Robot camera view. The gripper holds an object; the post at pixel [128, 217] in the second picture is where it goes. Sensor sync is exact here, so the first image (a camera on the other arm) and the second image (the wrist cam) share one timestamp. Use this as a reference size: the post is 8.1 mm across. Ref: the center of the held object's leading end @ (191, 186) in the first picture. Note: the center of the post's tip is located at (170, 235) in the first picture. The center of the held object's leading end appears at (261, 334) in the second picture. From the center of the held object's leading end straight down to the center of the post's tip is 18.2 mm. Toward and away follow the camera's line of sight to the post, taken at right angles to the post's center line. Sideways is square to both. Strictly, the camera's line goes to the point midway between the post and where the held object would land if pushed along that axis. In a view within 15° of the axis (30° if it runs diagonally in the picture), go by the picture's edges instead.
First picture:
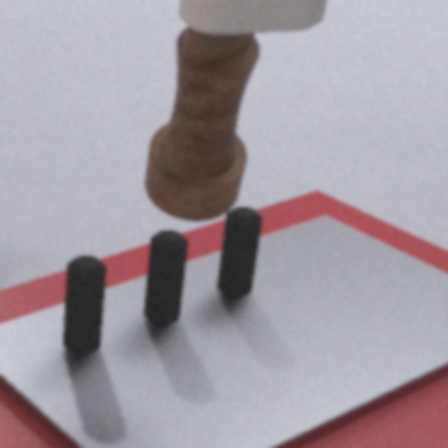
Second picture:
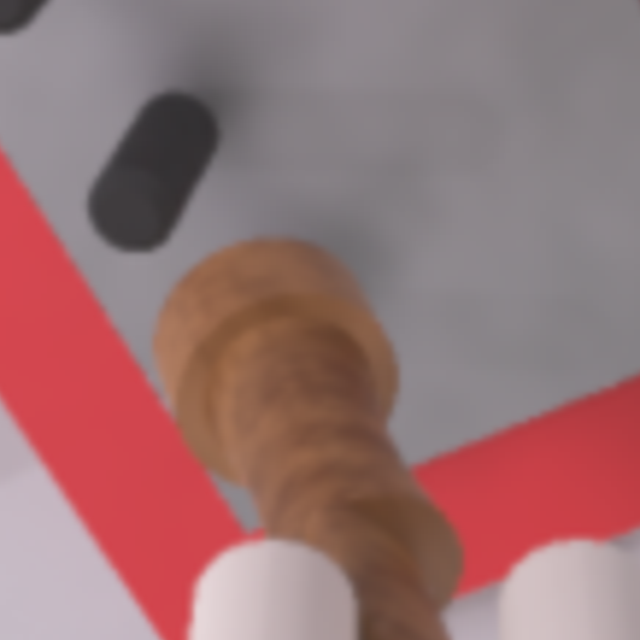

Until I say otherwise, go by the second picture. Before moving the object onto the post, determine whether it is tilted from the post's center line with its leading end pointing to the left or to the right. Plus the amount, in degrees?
left, 23°
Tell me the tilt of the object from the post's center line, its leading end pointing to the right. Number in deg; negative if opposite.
-23
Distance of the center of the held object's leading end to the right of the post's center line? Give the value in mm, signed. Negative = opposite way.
14.2
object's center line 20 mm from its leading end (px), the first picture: (206, 109)
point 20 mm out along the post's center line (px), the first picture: (179, 146)
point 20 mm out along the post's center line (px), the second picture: (69, 318)
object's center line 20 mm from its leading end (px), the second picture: (321, 467)
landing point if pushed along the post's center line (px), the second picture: (302, 241)
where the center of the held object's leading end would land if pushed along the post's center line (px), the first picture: (181, 270)
